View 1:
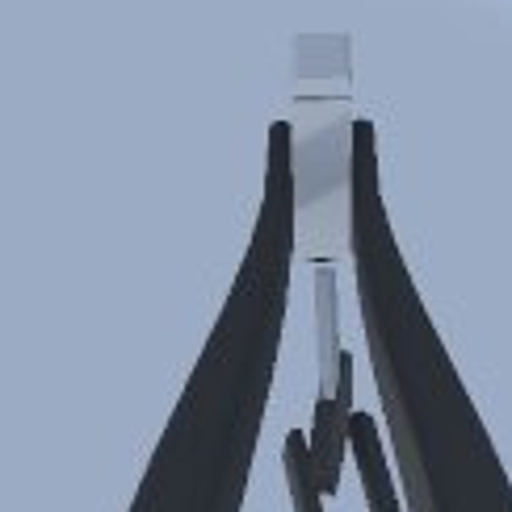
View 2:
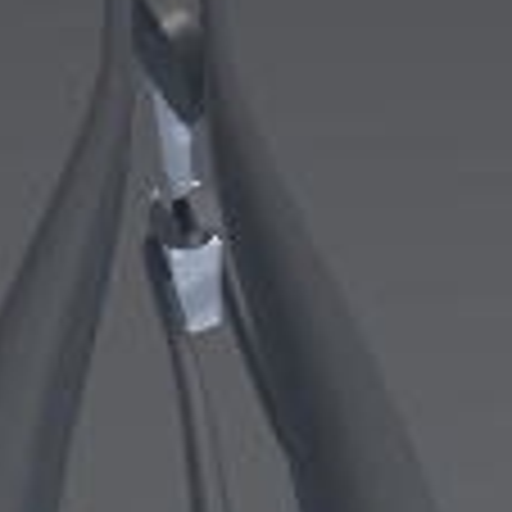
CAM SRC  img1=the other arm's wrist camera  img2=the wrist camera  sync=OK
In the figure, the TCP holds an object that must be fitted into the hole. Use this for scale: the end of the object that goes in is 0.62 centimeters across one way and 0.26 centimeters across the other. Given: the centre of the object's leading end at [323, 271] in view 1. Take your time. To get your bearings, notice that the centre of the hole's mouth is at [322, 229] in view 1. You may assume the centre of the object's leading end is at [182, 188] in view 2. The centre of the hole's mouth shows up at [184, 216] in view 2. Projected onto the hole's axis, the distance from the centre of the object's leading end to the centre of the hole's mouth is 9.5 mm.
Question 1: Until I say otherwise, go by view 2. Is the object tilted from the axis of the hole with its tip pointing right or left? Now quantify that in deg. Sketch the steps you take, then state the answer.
Tip at [182, 188]
30 mm back along its center line: [168, 83]
If it were straight, that would be at [176, 84]
The difference has a component of 8.0 px left
At about 6.85 px/mm, that's 8.0 / 6.85 = 1.2 mm
Its rear end leans asin(1.2 / 30) = 2° that way, so its tip points right
Final answer: right, 2 degrees
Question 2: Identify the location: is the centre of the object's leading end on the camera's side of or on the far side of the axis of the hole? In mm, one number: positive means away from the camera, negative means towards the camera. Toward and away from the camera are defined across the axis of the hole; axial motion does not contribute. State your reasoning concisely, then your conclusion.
View 2: tip at [182, 188], hole at [184, 216]
View 1: tip at [323, 271], hole at [322, 229]
Let g be the gap along the axis, d the offset away from view 2's camera, and s the offset to the right in view 2
s ≈ -0.1 mm
In view 2 it looks 4.4 mm out along the axis: 0.46 g + 0.89 d = 4.4
In view 1 it looks 6.3 mm out along the axis: 0.68 g - 0.71 d + 0.2 s = 6.3
Solving: g = 9.4 mm, d = 0.1 mm
Final answer: 0.1
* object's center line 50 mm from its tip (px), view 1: [334, 452]
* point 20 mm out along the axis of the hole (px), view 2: [181, 154]
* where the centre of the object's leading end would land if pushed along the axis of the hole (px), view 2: [184, 216]
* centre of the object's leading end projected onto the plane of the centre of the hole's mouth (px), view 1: [323, 229]
